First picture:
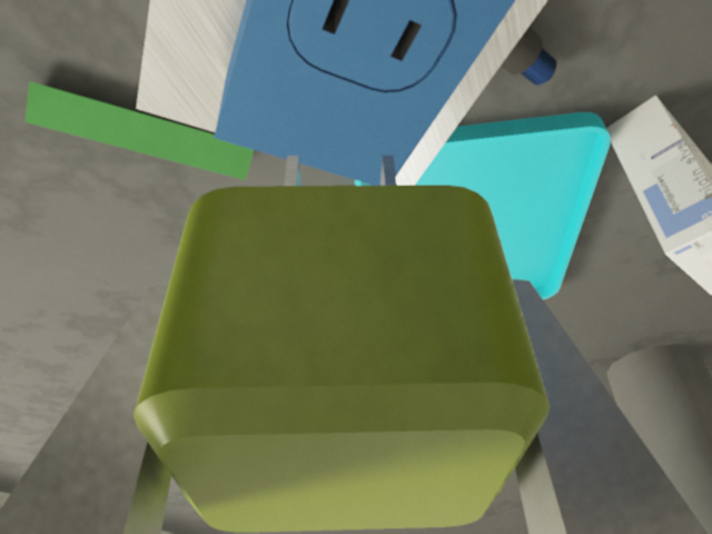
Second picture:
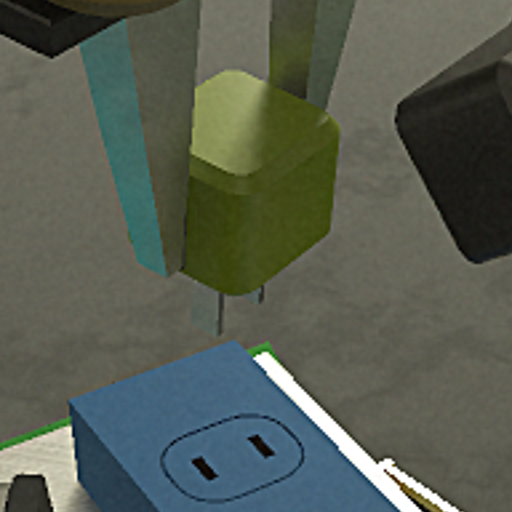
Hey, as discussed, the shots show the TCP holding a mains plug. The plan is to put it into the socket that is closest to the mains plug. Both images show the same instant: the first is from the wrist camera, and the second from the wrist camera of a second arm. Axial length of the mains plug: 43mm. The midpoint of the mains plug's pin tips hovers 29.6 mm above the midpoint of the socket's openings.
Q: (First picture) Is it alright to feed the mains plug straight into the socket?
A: No. Swing the mains plug's back end 5 degrees away from the camera, pivoting on its leading end. Roll it 23 degrees clockwise, as seen from its back end. Shift the mains plug 6.0 mm right and 4.2 mm towards the camera. Then push it straight in.
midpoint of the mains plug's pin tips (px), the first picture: [340, 172]
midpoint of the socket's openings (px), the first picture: [371, 27]
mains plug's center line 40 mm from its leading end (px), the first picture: [344, 457]
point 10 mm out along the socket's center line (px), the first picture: [375, 61]
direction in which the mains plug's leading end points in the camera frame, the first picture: [-0.03, -0.75, 0.66]
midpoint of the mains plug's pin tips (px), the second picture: [227, 313]
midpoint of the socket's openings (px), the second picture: [233, 457]
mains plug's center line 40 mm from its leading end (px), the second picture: [236, 134]
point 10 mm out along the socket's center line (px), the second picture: [231, 418]
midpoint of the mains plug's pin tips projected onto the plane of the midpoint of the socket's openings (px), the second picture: [232, 433]
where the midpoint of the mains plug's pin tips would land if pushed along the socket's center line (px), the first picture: [337, 52]
